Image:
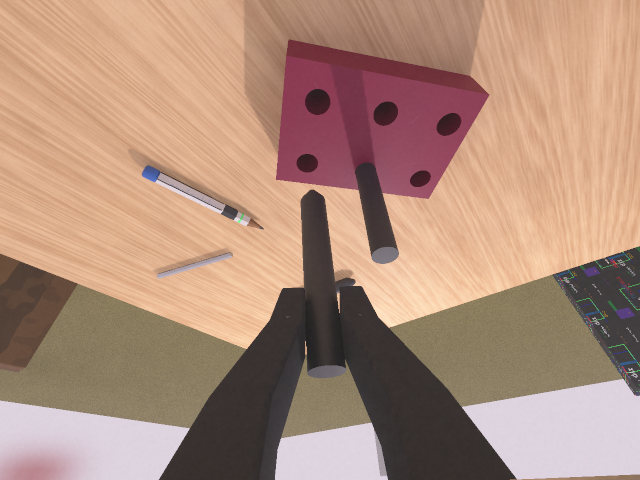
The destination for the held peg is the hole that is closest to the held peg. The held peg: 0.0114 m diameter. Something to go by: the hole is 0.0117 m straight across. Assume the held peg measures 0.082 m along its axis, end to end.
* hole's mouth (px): [307, 163]
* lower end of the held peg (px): [312, 192]
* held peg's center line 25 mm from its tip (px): [315, 230]
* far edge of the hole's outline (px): [307, 172]
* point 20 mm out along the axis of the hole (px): [307, 186]
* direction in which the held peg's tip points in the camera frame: [-0.07, -0.75, 0.66]

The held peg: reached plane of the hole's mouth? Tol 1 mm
no
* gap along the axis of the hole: 26.1 mm
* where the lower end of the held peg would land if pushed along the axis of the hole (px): [311, 161]
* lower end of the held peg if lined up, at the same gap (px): [307, 194]
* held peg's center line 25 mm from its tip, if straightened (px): [312, 230]

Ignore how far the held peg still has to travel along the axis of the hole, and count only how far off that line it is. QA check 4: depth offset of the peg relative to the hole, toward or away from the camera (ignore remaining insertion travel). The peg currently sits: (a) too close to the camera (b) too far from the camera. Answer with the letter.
a

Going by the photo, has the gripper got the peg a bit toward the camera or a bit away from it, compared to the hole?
A bit toward the camera, 1.2 mm.

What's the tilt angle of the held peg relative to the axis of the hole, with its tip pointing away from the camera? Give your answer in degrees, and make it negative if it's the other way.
-1

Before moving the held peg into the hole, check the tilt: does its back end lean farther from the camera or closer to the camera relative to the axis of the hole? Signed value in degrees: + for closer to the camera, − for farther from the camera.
-1

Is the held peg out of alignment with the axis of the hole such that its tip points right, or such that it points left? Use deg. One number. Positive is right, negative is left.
-2

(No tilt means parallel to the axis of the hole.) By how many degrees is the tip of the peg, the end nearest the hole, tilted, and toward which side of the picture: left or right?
2° to the left
